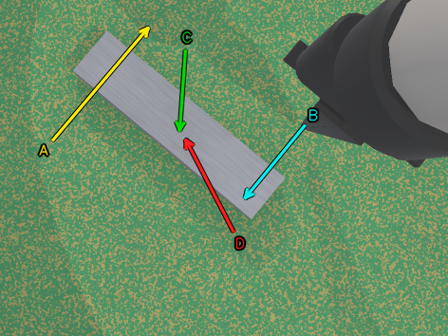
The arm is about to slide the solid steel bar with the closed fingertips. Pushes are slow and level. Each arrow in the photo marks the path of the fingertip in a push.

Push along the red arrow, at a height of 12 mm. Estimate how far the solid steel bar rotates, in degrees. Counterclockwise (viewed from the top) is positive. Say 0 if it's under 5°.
10
